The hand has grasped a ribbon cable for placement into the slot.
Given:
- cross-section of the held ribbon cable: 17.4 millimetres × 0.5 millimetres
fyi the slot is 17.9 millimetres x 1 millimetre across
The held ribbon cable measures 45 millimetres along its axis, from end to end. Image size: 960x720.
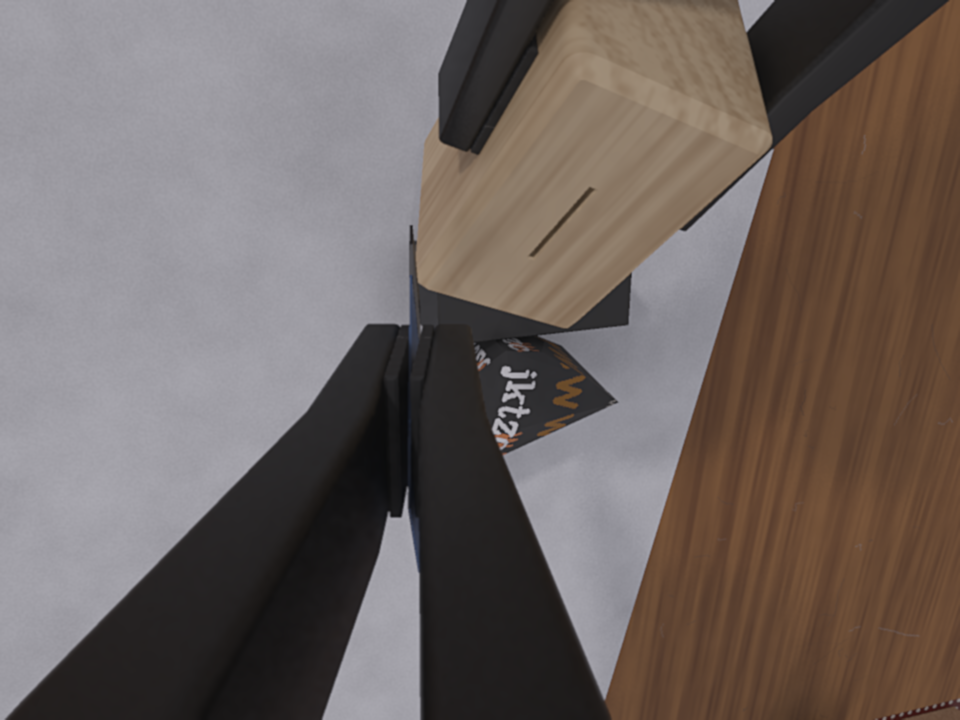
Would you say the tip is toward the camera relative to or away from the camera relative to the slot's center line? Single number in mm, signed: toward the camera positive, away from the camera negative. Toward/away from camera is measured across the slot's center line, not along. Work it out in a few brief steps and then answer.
Tip at (415, 268), slot at (559, 225)
Gap along the axis ≈ 5.6 mm
Pushed straight in, it lands at (417, 239)
Its miss has a component of 15.0 px away from the camera
Scale that way ≈ 4.17 px/mm
Offset = 15.0 / 4.17 = 3.6 mm
=> -3.6
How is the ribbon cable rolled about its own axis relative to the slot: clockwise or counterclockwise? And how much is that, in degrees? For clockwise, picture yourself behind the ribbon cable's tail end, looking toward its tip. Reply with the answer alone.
26 deg counterclockwise
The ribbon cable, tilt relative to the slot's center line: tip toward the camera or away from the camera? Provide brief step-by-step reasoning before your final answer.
If it were straight, the ribbon cable would be seen about 54° from end-on
It's seen about 45° from end-on
Its tail end leans 54 - 45 = 9° toward the camera, so its tip points away from the camera
=> Away
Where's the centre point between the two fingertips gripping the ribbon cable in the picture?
(419, 386)
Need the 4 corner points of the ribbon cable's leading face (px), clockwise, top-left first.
(409, 226), (413, 226), (420, 305), (417, 305)
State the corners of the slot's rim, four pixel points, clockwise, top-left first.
(589, 188), (595, 190), (533, 259), (528, 257)
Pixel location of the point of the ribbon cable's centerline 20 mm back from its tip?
(414, 373)
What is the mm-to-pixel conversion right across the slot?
6.6
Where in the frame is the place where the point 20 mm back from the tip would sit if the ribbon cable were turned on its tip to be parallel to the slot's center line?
(406, 384)
